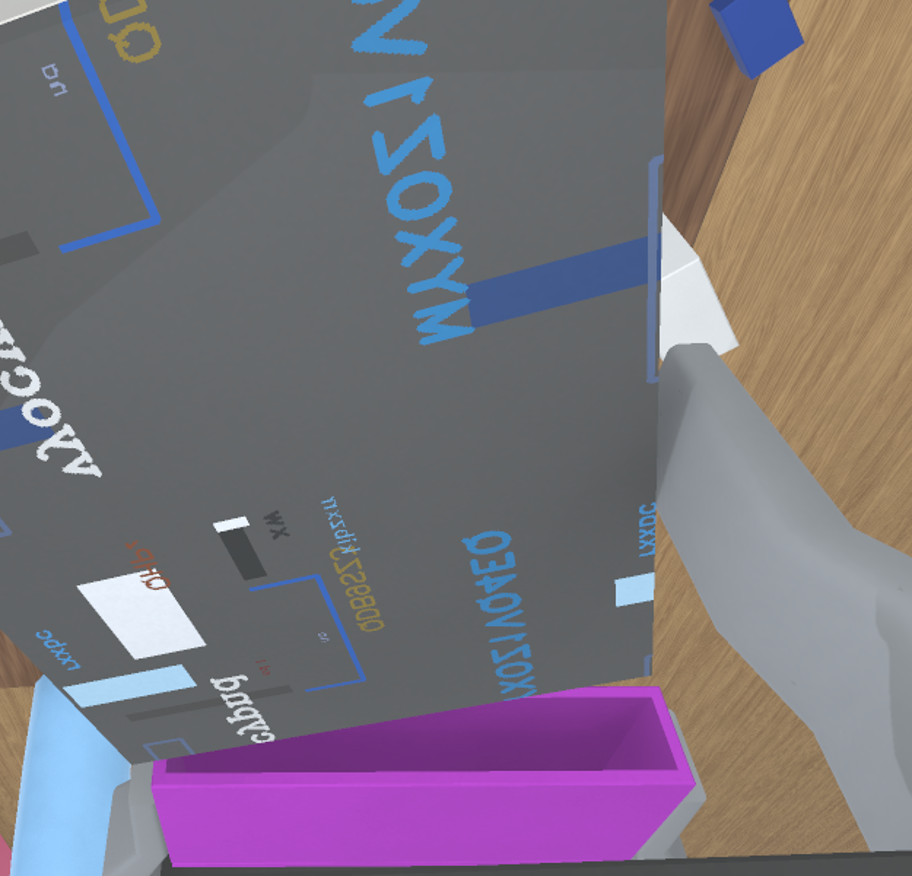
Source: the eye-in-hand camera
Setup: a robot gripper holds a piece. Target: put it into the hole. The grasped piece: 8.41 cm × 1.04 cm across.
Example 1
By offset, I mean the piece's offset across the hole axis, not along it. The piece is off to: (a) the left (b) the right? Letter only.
a
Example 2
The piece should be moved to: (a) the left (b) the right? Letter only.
b
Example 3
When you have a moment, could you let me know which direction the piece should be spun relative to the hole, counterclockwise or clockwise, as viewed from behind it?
Clockwise
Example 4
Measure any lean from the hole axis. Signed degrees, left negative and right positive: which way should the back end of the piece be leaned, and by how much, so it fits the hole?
+16°
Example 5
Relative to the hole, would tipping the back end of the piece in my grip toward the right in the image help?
Yes
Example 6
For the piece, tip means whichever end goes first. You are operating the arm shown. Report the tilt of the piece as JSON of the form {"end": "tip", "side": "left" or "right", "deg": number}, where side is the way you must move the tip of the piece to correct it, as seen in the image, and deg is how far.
{"end": "tip", "side": "left", "deg": 16}
